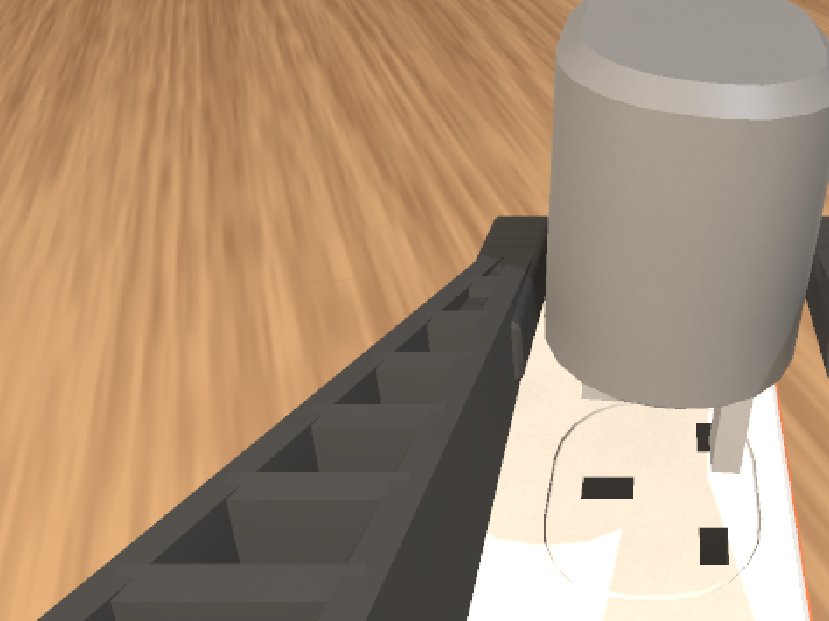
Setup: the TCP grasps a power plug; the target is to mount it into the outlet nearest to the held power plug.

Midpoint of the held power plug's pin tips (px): (658, 397)
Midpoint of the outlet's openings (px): (653, 487)
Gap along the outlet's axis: 20.5 mm
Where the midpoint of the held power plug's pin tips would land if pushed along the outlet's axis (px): (659, 494)
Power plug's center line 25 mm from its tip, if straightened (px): (656, 259)
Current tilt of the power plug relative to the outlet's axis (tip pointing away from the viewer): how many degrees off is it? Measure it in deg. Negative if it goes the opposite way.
0
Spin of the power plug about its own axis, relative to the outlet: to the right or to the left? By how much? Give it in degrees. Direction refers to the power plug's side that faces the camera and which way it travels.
0°
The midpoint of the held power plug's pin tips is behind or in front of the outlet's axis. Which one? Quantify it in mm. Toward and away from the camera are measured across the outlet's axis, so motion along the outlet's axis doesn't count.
1.4 mm in front
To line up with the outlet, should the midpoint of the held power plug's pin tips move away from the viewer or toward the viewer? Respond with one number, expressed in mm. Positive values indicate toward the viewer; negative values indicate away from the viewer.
-1.4
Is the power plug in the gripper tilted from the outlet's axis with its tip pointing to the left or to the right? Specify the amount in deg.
6° left
